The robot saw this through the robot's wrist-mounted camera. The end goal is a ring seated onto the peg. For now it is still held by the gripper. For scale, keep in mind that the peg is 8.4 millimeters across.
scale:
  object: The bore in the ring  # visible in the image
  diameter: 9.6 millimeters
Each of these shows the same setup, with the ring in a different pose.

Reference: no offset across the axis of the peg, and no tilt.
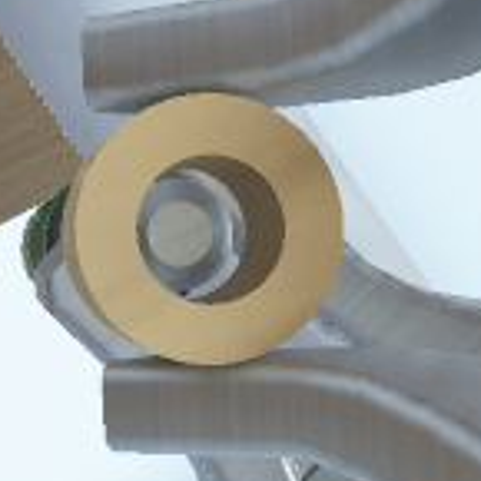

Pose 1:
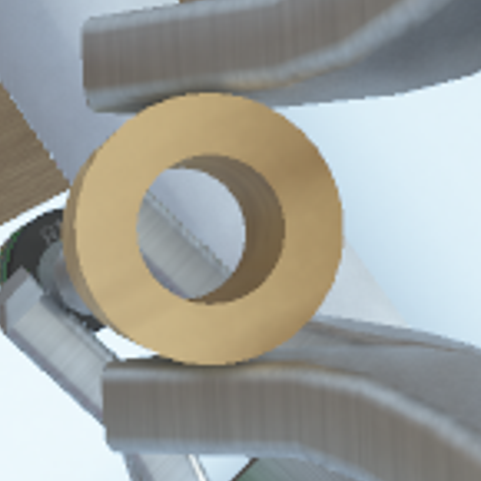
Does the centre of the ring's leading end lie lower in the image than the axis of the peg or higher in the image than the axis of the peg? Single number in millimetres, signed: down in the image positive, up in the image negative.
-3.1
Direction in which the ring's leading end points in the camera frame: [-0.16, -0.05, 0.98]

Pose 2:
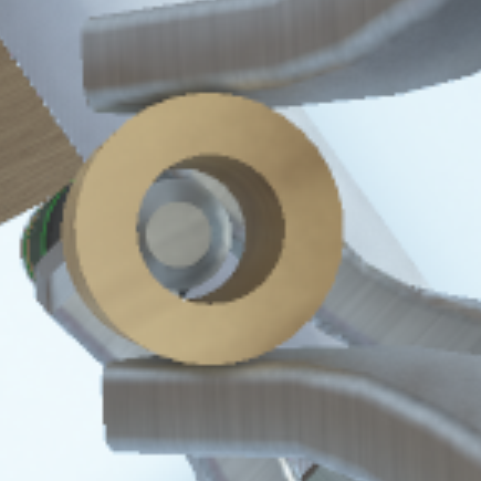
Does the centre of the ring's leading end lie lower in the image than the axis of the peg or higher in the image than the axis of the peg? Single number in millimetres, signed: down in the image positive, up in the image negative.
0.0
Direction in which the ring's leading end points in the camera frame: [-0.16, -0.05, 0.98]

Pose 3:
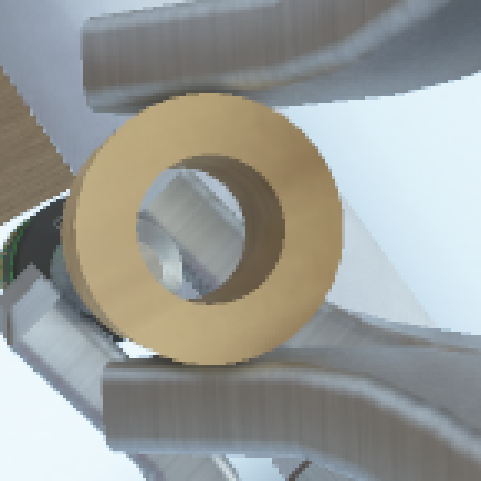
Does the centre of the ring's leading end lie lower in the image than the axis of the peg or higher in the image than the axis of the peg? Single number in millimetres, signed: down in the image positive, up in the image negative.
-2.8
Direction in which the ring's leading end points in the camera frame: [-0.16, -0.05, 0.98]

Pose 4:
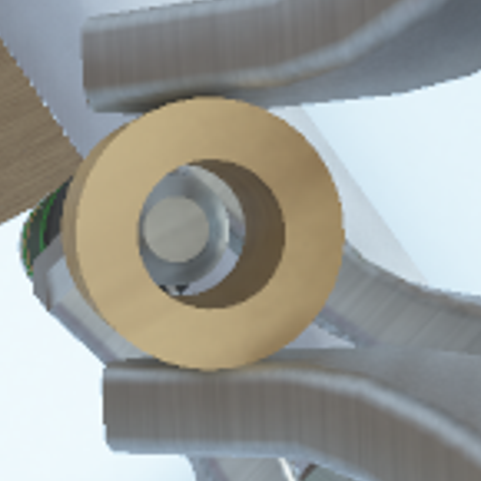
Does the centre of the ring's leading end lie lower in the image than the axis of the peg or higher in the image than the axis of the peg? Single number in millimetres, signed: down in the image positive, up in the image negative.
0.1
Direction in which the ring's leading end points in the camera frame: [-0.17, -0.09, 0.98]

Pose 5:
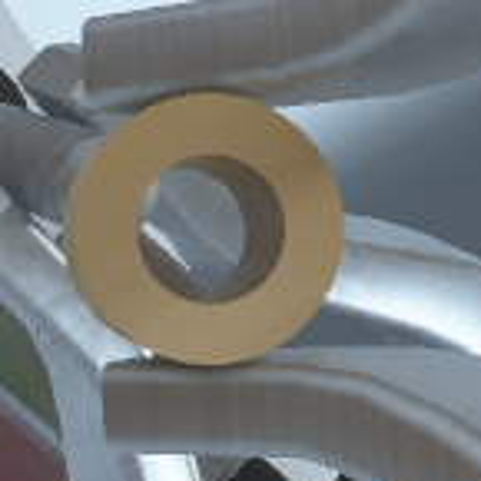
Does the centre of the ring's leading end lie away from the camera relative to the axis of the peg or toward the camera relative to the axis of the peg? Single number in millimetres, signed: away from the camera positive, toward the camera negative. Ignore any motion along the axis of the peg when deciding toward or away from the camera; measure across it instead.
2.3
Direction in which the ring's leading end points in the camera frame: [-0.16, -0.05, 0.98]

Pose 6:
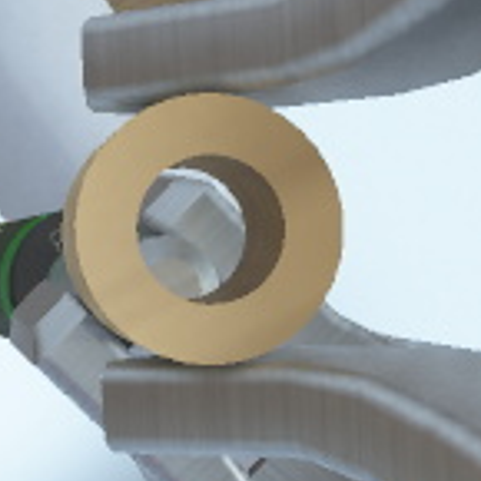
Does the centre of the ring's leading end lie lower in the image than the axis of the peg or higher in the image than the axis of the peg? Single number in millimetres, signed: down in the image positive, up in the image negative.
-4.2
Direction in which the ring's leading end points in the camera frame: [-0.16, -0.05, 0.98]

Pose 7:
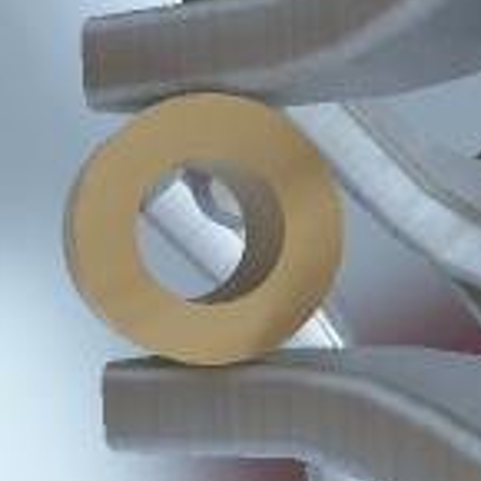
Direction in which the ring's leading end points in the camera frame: [-0.16, -0.05, 0.98]
